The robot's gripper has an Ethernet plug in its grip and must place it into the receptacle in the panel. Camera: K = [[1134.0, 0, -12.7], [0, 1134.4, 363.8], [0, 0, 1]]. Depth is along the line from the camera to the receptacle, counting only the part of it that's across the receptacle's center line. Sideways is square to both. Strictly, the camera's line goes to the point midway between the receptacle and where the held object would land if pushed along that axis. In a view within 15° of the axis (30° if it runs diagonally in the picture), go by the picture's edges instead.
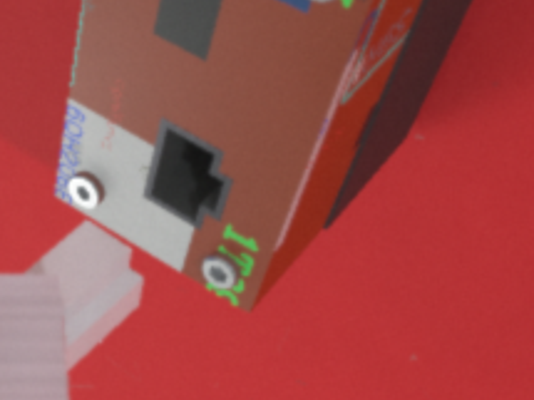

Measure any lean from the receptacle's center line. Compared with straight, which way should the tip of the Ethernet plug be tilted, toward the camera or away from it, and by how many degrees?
Away from the camera, 3°
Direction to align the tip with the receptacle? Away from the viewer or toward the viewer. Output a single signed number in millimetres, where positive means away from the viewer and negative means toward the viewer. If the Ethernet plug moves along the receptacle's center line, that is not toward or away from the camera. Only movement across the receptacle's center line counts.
3
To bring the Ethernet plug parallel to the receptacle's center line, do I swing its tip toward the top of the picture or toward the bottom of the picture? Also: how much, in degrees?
Up, 3°
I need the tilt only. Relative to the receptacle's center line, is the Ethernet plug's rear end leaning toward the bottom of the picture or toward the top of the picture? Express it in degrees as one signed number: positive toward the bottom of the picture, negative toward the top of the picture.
-3
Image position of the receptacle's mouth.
[181, 175]
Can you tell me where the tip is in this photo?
[105, 266]
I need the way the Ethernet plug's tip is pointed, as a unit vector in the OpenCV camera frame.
[0.68, -0.60, 0.43]
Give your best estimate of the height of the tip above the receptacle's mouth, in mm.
21 mm
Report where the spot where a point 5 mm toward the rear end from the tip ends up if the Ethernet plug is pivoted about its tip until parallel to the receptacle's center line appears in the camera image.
[81, 290]
